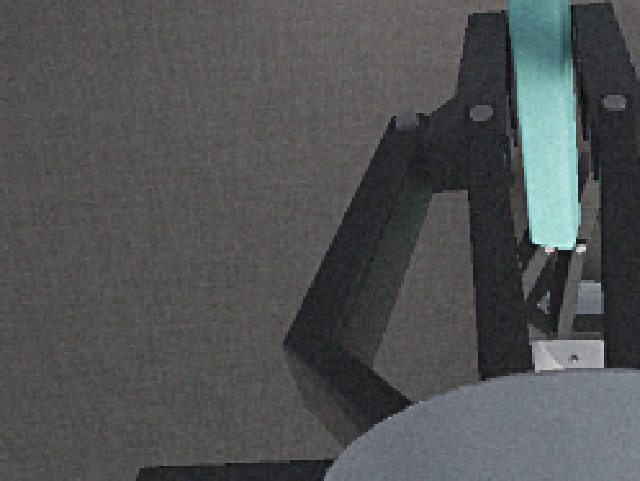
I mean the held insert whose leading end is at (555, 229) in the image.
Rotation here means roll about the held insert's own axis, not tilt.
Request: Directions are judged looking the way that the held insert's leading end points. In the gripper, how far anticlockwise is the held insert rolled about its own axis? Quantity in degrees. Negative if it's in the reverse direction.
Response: -15
